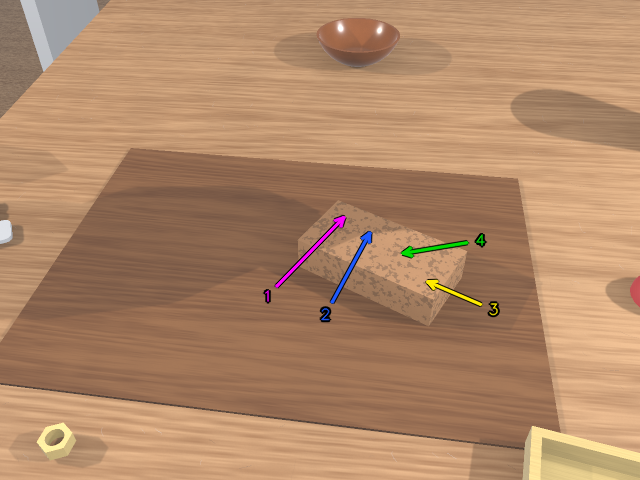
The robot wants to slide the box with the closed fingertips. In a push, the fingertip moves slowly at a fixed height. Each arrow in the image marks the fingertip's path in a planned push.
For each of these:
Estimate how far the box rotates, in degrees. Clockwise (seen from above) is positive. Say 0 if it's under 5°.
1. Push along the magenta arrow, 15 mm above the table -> 49
